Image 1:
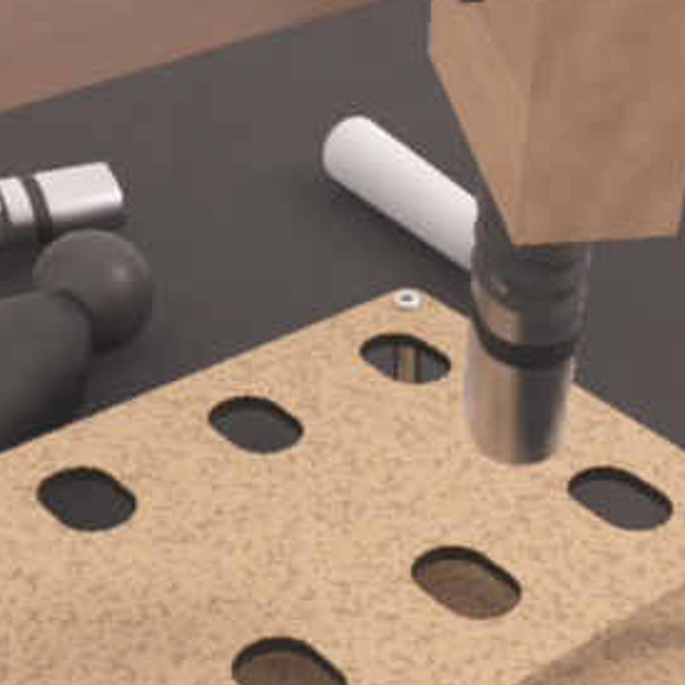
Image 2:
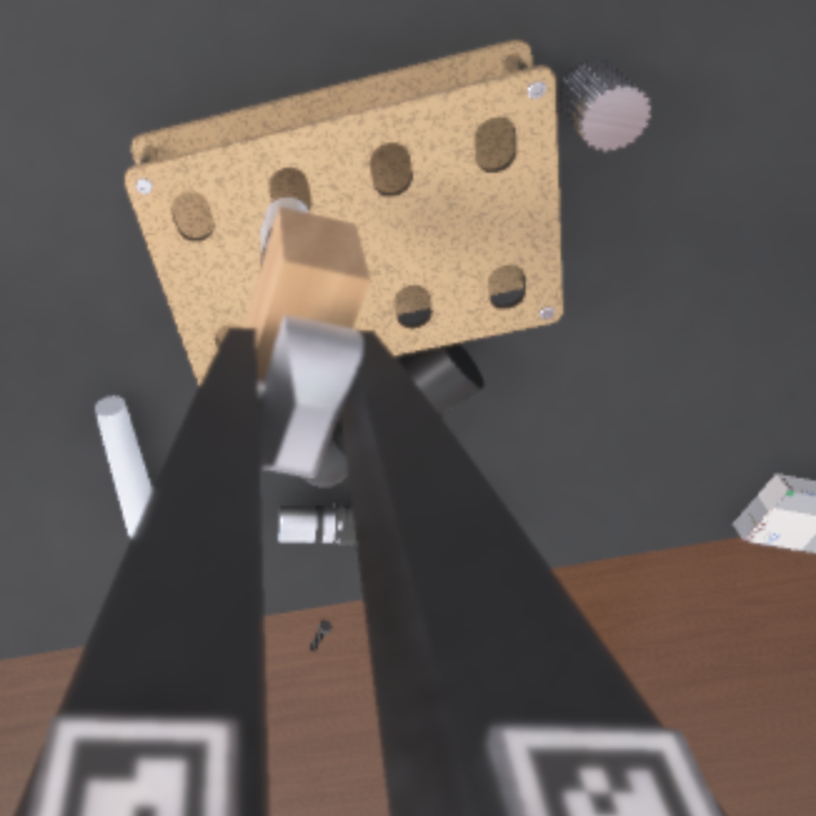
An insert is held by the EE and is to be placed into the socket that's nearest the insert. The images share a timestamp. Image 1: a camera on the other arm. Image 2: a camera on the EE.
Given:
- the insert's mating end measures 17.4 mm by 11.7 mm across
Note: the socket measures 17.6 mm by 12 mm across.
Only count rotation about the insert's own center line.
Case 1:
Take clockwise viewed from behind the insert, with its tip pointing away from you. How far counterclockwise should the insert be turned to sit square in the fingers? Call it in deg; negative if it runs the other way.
+13

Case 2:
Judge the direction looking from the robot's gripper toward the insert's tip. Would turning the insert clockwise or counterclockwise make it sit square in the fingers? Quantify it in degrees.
13° counterclockwise

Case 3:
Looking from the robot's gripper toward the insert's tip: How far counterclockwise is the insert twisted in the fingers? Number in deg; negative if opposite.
-13

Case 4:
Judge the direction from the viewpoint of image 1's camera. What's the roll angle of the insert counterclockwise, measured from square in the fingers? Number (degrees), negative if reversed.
-13
